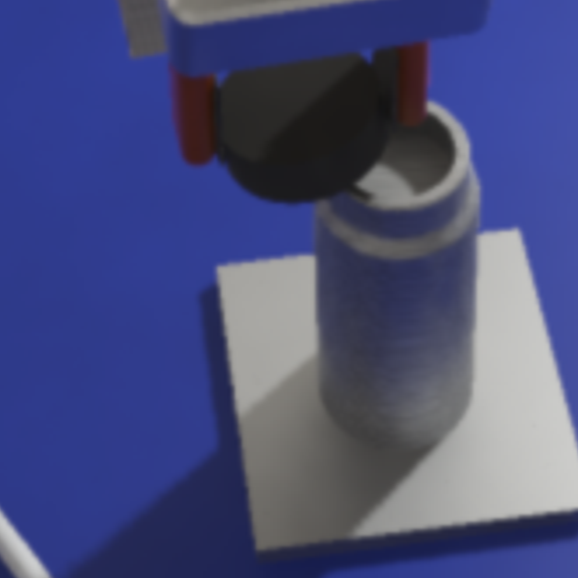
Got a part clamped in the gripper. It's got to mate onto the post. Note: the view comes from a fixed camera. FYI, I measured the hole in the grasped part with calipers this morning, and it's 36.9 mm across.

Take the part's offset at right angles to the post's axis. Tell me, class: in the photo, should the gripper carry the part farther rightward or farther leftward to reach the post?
It should carry it farther rightward.
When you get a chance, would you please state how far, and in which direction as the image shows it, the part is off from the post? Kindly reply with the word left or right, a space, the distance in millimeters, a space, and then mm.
left 22 mm
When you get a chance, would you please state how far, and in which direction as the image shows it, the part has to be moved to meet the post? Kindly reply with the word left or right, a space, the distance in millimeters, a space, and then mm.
right 22 mm
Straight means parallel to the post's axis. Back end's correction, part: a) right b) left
a
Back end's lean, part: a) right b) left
b
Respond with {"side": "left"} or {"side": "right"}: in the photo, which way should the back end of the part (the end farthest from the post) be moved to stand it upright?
{"side": "right"}
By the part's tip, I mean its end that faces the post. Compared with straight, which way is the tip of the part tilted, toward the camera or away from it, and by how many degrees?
Toward the camera, 3.8°
